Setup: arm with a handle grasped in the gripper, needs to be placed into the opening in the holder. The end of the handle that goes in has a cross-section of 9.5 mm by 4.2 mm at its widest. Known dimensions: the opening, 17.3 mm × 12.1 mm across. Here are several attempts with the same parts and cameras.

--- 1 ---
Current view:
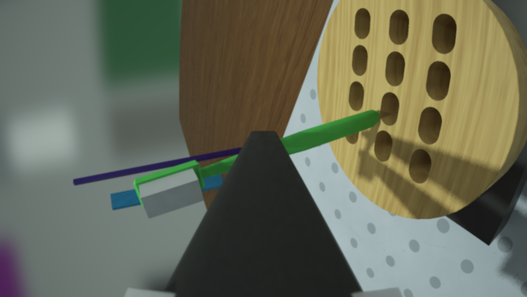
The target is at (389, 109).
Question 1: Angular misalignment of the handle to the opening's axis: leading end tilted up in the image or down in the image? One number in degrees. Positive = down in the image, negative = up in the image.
-6
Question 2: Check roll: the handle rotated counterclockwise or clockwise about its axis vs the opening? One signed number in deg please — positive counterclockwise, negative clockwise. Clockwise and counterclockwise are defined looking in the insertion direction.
1
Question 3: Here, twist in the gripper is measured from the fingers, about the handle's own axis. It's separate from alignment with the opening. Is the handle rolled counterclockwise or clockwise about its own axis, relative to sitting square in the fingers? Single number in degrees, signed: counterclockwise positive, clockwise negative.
0
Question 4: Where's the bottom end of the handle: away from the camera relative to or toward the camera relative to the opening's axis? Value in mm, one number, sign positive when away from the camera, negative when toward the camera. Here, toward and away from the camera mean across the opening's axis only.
8.2
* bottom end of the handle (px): (377, 116)
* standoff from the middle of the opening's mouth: 1.3 mm

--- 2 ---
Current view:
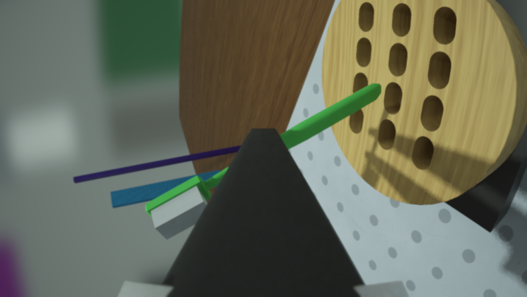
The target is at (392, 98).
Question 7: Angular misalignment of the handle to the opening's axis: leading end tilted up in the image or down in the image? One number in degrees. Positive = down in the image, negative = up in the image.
-19
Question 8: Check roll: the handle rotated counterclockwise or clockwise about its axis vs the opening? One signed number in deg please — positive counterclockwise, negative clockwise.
-10
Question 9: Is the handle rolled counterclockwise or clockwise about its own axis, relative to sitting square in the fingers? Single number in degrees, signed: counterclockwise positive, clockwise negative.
-12
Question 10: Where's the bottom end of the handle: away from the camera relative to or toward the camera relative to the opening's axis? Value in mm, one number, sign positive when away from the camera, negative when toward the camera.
-1.6
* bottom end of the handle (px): (379, 88)
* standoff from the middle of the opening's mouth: 11.7 mm

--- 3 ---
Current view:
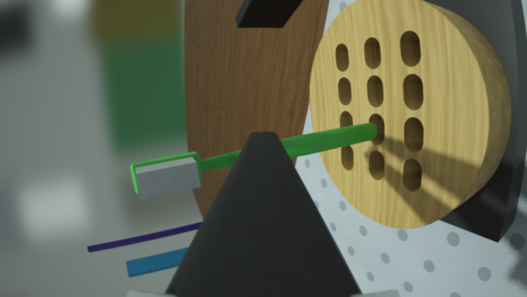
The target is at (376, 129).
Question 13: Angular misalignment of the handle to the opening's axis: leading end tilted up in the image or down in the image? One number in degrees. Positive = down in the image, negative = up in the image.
0
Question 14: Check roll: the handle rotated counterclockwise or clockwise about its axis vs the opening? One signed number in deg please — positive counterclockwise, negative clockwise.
0
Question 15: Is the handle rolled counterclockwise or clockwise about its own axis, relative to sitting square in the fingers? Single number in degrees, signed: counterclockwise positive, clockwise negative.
12
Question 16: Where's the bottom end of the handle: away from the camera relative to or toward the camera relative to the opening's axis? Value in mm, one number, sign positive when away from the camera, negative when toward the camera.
-1.8
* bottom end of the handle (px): (375, 130)
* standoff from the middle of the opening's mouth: 3.0 mm

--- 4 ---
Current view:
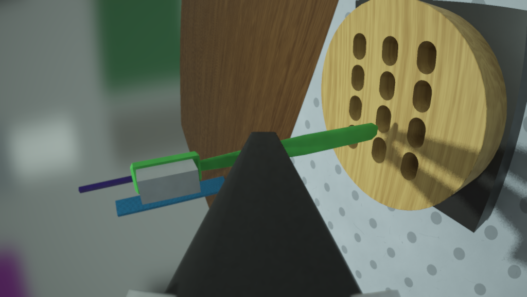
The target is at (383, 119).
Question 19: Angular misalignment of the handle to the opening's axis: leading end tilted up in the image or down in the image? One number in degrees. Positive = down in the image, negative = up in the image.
1
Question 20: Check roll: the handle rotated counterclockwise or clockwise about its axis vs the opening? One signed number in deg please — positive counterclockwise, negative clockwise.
0
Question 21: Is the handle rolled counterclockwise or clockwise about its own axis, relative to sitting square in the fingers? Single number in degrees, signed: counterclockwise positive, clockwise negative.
0
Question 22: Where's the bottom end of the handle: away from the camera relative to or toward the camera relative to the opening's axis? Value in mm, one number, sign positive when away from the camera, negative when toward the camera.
-10.3
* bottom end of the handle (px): (375, 130)
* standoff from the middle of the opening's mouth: 19.3 mm

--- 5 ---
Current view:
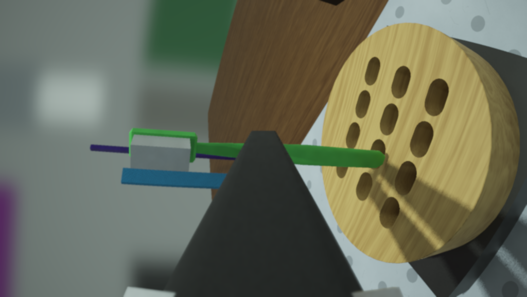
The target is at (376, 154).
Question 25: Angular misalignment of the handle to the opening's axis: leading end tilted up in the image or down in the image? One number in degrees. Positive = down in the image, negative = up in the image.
0
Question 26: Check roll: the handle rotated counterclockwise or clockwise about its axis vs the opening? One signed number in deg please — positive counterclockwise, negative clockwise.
1
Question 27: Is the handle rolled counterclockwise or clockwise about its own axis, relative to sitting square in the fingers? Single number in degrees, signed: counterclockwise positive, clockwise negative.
-2
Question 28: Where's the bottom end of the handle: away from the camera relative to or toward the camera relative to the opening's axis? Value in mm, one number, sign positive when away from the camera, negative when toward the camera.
-7.5
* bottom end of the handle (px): (382, 159)
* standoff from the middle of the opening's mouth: 2.1 mm

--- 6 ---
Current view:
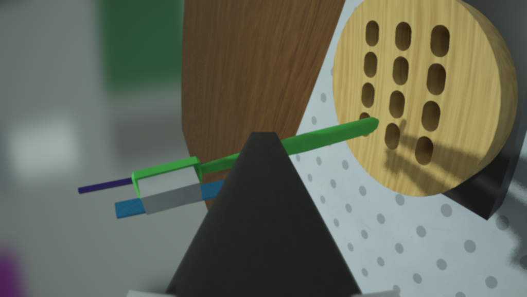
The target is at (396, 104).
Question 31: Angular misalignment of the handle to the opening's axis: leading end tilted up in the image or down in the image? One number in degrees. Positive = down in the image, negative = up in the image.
-3
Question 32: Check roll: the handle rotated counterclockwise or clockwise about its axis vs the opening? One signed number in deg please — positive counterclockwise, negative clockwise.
-15
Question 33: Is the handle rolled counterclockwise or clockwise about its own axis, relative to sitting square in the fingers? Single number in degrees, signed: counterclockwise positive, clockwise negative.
-14
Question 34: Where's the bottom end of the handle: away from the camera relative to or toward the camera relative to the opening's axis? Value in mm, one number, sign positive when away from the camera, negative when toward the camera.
-5.5
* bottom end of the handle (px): (376, 123)
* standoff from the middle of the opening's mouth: 26.8 mm

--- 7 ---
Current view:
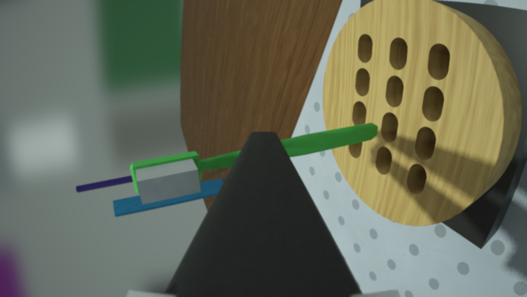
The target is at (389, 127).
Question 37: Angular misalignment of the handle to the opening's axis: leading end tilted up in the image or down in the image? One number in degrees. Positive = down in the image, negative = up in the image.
0
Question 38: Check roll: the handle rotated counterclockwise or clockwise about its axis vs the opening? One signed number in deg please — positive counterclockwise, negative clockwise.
0
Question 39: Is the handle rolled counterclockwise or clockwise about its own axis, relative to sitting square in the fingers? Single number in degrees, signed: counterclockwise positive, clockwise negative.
0
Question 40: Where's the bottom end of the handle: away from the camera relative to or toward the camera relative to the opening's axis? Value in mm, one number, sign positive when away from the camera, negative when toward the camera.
0.0
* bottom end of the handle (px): (375, 130)
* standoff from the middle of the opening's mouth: 11.5 mm

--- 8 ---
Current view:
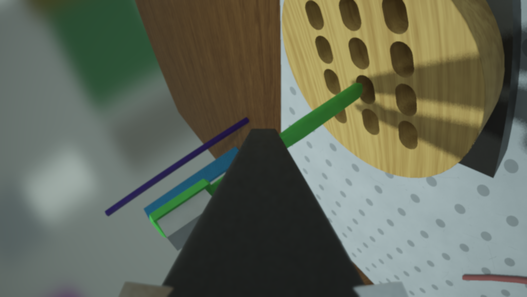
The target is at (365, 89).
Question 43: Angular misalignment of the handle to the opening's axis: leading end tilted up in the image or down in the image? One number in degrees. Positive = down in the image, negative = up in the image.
0
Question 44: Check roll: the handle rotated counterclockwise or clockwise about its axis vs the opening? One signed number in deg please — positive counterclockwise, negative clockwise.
-10
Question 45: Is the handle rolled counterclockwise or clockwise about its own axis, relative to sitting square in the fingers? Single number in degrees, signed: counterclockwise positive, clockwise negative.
-7
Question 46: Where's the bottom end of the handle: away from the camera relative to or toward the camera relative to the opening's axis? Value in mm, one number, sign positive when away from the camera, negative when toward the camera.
2.0
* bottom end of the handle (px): (360, 88)
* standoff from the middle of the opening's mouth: 0.4 mm
